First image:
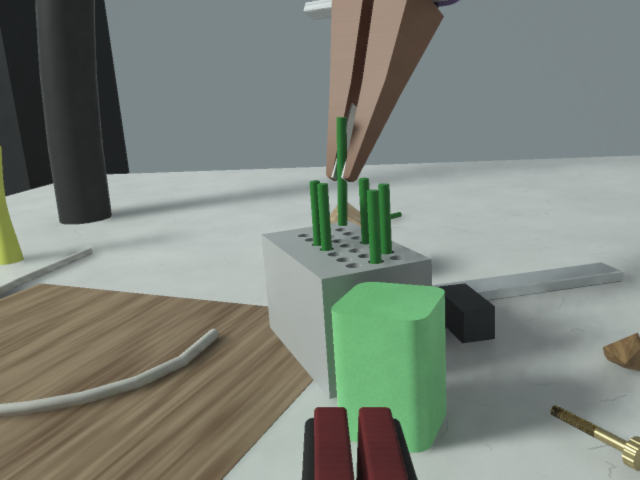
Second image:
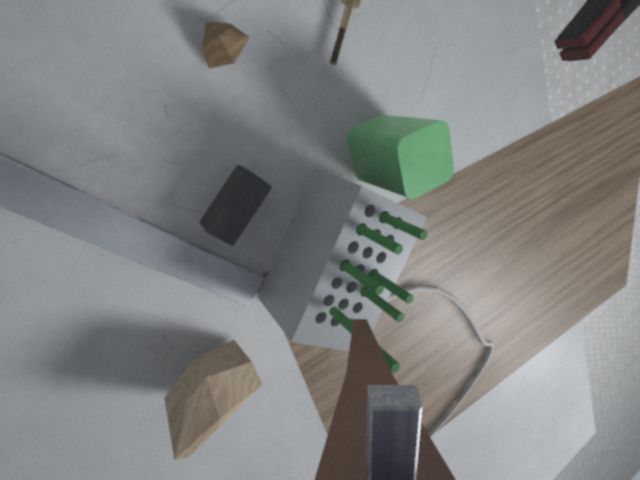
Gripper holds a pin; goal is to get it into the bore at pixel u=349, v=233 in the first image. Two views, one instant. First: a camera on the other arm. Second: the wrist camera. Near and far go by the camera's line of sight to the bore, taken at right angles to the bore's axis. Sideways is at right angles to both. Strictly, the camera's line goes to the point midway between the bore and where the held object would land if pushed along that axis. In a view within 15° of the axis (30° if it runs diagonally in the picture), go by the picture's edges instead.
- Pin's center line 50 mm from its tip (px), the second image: [394, 367]
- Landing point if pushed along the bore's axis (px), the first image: [343, 232]
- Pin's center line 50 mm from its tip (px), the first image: [341, 118]
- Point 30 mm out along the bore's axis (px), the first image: [345, 171]
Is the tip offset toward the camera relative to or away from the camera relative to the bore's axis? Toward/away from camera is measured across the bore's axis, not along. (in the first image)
Away
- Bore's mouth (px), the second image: [328, 300]
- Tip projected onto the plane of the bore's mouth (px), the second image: [329, 306]
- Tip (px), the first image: [342, 225]
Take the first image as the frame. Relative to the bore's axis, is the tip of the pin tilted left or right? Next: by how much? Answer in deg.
Left, 3 degrees
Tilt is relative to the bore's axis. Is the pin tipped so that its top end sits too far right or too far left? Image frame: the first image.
right
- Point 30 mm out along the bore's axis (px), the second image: [362, 331]
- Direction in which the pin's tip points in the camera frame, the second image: [-0.44, -0.28, 0.85]
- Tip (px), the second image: [333, 310]
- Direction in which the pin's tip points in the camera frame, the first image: [0.02, 0.97, 0.26]
